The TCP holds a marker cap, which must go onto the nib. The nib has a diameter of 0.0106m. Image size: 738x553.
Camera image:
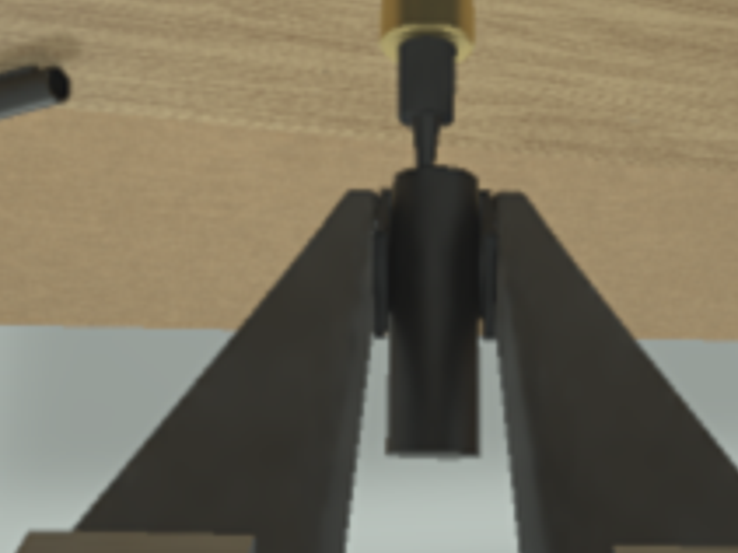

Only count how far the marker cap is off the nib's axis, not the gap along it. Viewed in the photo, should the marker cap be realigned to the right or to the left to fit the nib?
Left

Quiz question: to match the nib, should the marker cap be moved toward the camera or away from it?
Toward it

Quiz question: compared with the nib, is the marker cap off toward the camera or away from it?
Away from it
